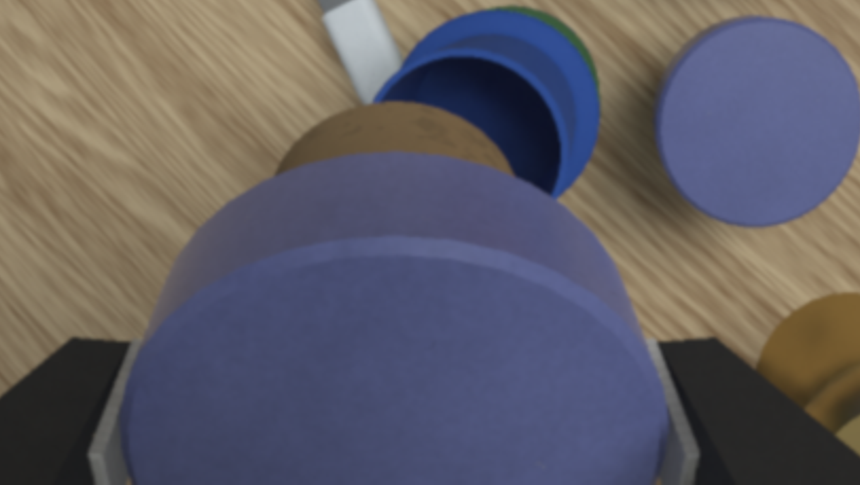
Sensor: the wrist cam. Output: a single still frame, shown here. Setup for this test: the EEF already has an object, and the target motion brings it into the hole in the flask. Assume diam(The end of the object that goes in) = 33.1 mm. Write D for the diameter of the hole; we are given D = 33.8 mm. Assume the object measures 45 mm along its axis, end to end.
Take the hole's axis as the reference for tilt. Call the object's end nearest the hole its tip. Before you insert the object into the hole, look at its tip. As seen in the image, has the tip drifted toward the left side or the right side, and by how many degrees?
The left side, 11.5 degrees
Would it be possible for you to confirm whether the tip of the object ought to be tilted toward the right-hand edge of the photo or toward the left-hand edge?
It ought to be tilted toward the right-hand edge.
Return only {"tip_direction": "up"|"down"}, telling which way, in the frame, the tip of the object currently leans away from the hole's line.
{"tip_direction": "up"}
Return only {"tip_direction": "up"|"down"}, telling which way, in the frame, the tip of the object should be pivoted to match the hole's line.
{"tip_direction": "down"}
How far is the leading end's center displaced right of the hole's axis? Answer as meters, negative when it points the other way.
-0.001
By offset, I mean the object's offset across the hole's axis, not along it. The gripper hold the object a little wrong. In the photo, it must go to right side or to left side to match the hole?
Right side
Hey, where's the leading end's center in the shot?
(393, 217)
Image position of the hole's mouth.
(462, 153)
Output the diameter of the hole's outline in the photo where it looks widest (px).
196 px
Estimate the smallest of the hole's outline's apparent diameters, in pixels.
190 px
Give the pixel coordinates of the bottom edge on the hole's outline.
(461, 247)
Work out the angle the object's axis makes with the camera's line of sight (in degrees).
29.2°
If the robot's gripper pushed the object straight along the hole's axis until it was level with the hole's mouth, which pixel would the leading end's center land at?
(454, 150)
